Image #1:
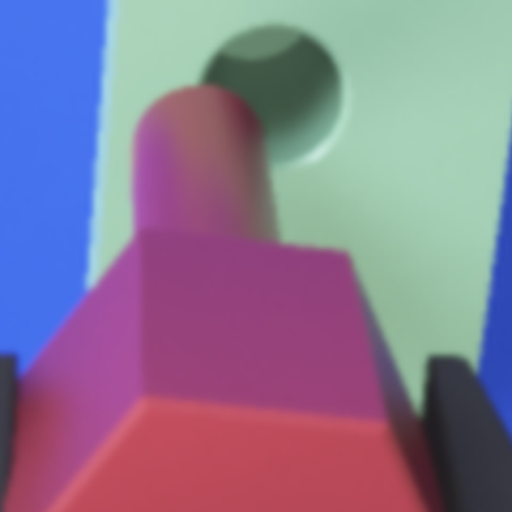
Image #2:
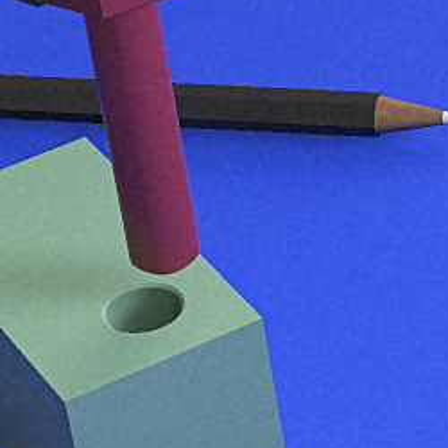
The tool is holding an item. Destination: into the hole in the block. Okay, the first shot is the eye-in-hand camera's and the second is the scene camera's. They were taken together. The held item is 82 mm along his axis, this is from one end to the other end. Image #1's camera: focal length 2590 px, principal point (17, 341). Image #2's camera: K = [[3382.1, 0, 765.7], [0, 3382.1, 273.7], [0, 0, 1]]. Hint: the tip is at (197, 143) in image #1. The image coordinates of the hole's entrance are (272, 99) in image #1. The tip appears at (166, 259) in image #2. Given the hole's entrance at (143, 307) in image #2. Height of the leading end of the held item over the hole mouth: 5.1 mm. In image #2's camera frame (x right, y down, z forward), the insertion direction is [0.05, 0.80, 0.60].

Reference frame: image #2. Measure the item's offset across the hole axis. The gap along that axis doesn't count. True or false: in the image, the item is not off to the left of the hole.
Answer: True
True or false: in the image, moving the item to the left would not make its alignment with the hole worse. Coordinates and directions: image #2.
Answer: True
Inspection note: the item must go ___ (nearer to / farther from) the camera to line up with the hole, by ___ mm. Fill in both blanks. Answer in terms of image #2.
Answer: Nearer to, 5 mm
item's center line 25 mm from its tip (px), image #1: (206, 246)
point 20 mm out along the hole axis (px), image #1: (288, 174)
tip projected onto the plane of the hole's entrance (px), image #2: (171, 284)
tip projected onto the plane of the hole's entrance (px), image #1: (196, 125)
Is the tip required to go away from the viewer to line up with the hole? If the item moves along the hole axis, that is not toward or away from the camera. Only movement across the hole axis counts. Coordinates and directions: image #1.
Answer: no
